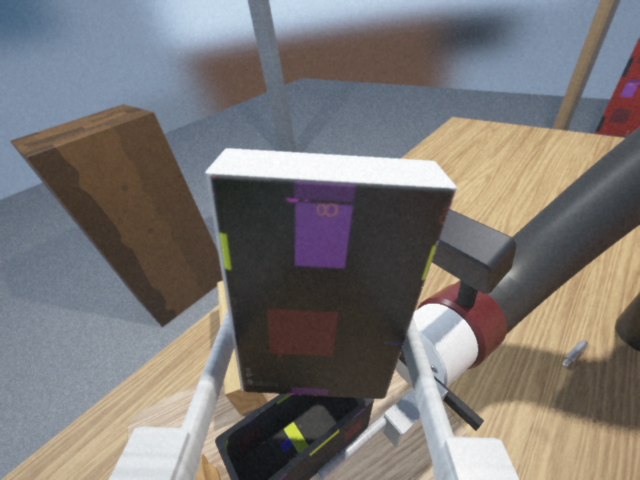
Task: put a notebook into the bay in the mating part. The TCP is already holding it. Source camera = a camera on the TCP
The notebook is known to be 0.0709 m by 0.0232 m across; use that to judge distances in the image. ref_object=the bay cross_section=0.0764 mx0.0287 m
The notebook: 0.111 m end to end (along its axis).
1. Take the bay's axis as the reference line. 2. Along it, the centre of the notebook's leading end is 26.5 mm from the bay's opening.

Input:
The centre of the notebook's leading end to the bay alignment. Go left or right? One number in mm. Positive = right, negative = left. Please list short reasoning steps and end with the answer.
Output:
Tip at [315, 374], bay at [299, 417]
Gap along the axis ≈ 26.5 mm
Pushed straight in, it lands at [314, 400]
Its miss has a component of 15.9 px right
Scale that way ≈ 1.81 px/mm
Offset = 15.9 / 1.81 = 8.8 mm
Final answer: -8.8
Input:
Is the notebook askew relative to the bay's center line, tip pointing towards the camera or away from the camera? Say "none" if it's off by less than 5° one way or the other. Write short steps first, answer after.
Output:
If it were straight, the notebook would be seen about 31° from end-on
It's seen about 32° from end-on
Its rear end leans 32 - 31 = 1° away from the camera, so its tip points towards the camera
Final answer: none
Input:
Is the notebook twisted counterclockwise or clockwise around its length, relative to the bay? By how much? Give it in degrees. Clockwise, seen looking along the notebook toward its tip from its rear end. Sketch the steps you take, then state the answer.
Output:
Across its tip, its midline runs from [246, 371] to [382, 378]
Matched to the bay, that would run from [253, 415] to [364, 342]
So it's rolled about 38° clockwise
Final answer: Clockwise, 38°
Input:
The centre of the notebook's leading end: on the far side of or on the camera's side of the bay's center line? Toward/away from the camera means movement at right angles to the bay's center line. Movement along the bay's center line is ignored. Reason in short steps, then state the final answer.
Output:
Tip at [315, 374], bay at [299, 417]
Gap along the axis ≈ 26.5 mm
Pushed straight in, it lands at [314, 400]
Its miss has a component of 15.7 px away from the camera
Scale that way ≈ 1.85 px/mm
Offset = 15.7 / 1.85 = 8.5 mm
Final answer: Far side
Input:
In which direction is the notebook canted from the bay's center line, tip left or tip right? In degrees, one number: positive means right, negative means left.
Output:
-3
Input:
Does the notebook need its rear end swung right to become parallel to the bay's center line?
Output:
No
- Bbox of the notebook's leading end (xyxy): [242, 353, 386, 398]
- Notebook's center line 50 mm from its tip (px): [320, 306]
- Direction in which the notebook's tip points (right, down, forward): [-0.05, 0.82, 0.57]
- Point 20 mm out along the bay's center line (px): [298, 398]
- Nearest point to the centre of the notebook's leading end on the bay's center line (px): [297, 391]
